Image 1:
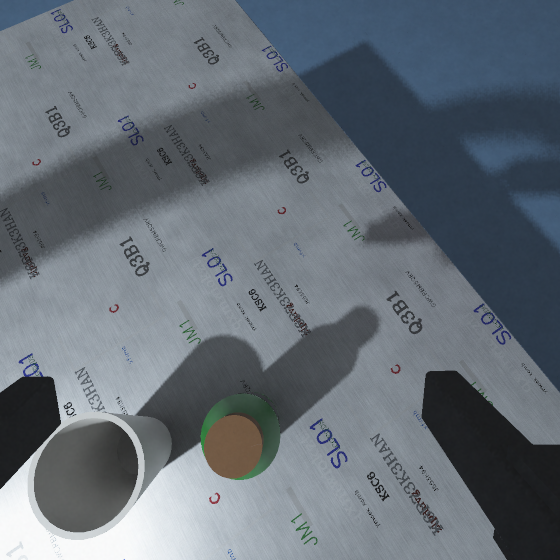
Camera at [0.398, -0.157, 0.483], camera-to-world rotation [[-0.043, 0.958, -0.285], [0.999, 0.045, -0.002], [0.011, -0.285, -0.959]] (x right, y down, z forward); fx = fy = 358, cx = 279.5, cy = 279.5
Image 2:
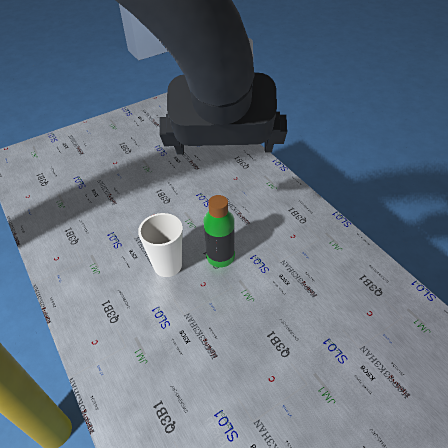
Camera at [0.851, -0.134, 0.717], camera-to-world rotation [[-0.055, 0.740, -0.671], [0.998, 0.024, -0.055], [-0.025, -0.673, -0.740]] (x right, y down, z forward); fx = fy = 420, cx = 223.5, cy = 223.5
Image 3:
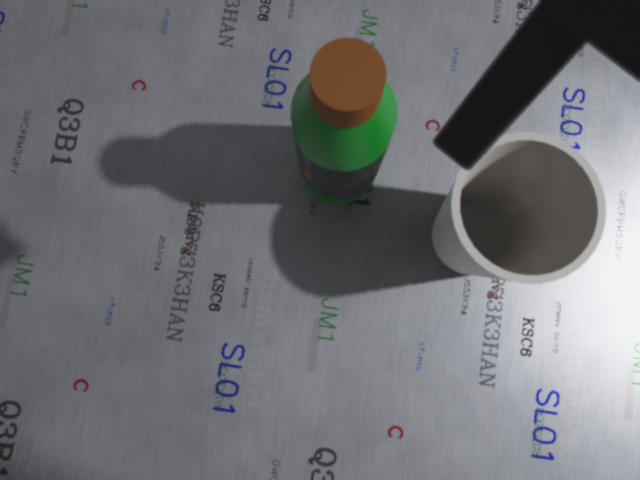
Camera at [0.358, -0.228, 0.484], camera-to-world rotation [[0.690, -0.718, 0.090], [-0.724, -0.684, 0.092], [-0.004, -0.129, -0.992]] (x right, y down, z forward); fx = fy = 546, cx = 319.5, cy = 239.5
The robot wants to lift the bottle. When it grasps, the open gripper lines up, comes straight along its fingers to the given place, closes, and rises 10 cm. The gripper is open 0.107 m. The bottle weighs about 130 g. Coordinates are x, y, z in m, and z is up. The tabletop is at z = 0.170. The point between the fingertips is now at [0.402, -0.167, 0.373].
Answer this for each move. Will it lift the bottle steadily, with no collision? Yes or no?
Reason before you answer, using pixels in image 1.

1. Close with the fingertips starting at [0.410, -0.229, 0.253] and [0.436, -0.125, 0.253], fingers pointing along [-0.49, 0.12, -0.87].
Open fingertips: [156, 401] and [327, 455]
Their height above the table: 0.083 m
Way in: clear.
The fingers overlap it by 0.045 m from their tips.
Width at the pads: 0.045 m
Once gripped, the pads press on it head-on.
Weight: about 130 g
Center of mass: [245, 429]
The pads can hold that.
Answer: Yes
